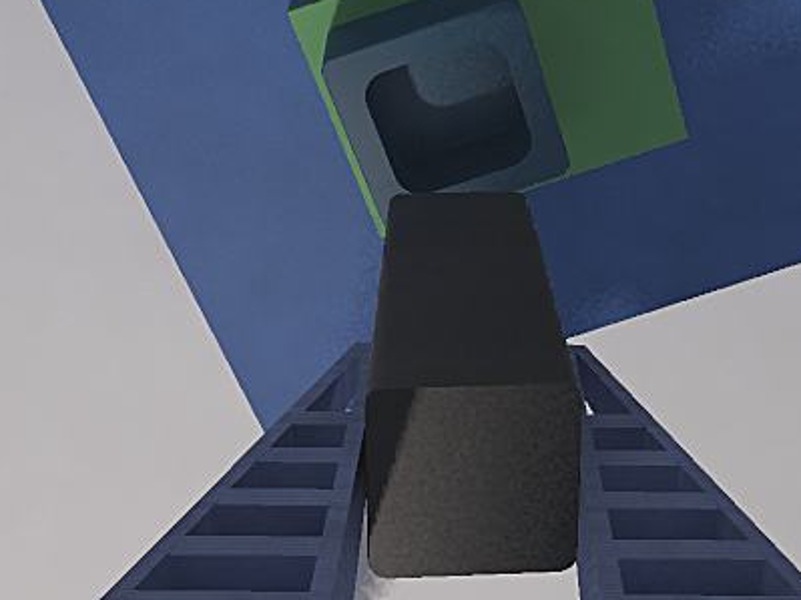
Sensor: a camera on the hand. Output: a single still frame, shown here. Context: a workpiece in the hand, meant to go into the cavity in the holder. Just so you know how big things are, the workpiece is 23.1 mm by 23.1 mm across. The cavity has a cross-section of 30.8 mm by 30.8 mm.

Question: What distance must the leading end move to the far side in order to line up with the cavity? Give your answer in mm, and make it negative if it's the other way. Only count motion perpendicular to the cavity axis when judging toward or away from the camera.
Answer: -3.0
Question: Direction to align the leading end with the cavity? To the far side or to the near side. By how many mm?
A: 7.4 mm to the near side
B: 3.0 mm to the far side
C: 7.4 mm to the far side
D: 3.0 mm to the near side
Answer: D
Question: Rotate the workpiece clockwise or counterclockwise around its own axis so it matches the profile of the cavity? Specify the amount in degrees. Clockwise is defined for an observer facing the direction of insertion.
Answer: Counterclockwise, 18°
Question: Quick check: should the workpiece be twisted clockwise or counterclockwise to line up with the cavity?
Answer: counterclockwise
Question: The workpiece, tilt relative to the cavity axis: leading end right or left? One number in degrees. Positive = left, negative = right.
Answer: -2
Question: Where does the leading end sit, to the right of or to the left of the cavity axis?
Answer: Left
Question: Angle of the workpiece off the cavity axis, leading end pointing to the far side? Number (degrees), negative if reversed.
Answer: 10
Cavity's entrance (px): (450, 120)
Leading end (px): (458, 257)
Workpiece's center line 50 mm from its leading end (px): (472, 459)
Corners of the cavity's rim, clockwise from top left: (356, 80), (498, 34), (538, 157), (404, 201)
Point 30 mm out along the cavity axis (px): (461, 195)
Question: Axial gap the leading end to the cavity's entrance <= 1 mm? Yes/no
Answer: No
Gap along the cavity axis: 44.0 mm
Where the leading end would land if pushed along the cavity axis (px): (442, 133)
